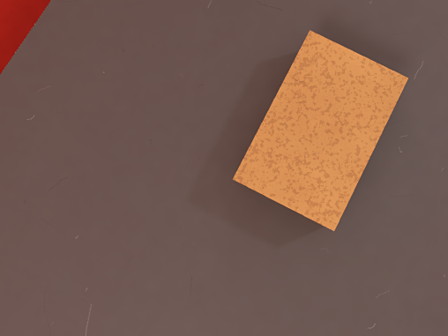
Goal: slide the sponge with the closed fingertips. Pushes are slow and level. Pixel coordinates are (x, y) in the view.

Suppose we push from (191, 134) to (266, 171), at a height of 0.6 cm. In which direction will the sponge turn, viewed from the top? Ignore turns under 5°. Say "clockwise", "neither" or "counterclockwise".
counterclockwise
